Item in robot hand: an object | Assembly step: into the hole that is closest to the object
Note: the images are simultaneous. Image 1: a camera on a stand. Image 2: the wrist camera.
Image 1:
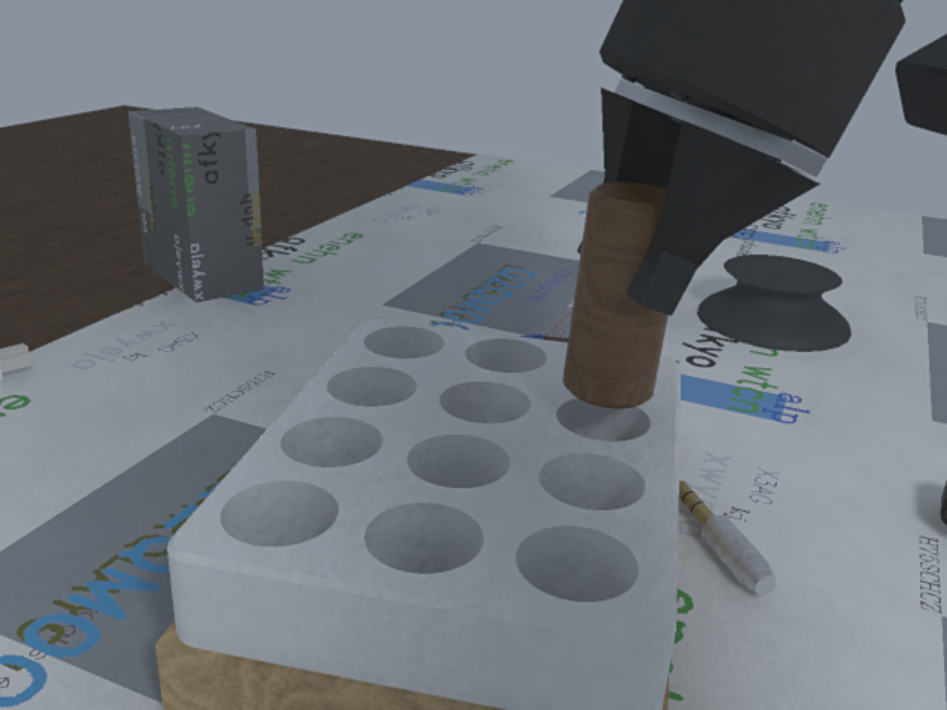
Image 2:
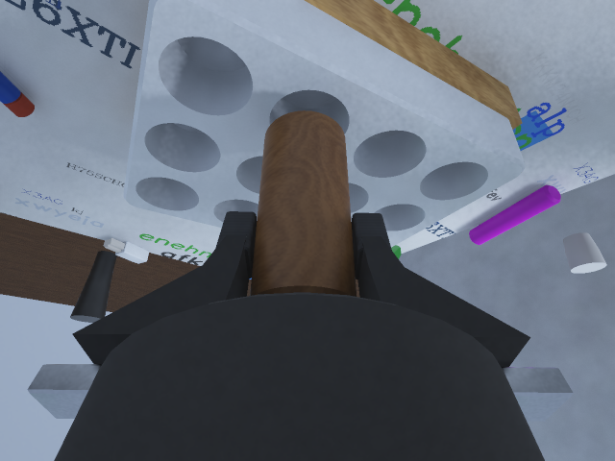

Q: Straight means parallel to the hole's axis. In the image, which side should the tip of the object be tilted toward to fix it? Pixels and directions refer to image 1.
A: Right

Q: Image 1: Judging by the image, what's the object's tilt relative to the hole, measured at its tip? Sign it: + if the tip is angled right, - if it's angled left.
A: -2.3°

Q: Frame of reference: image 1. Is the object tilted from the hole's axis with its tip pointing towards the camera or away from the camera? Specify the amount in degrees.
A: towards, 0.9°

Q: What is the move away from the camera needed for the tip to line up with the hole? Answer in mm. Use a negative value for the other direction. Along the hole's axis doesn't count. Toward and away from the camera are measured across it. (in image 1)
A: -1.9

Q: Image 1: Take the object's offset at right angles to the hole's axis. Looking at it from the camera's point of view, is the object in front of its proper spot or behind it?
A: behind
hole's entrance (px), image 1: [603, 418]
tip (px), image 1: [607, 390]
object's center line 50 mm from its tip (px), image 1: [630, 248]
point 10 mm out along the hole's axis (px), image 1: [606, 391]
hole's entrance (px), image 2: [309, 123]
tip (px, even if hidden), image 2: [305, 139]
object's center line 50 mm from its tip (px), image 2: [303, 256]
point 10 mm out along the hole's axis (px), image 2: [309, 142]
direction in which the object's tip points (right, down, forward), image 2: [0.00, -0.86, 0.51]
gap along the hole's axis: 9.6 mm
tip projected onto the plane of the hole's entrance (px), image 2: [305, 121]
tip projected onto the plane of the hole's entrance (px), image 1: [604, 415]

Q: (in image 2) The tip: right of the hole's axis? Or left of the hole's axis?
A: left

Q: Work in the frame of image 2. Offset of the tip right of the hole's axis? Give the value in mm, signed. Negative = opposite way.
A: -1.6
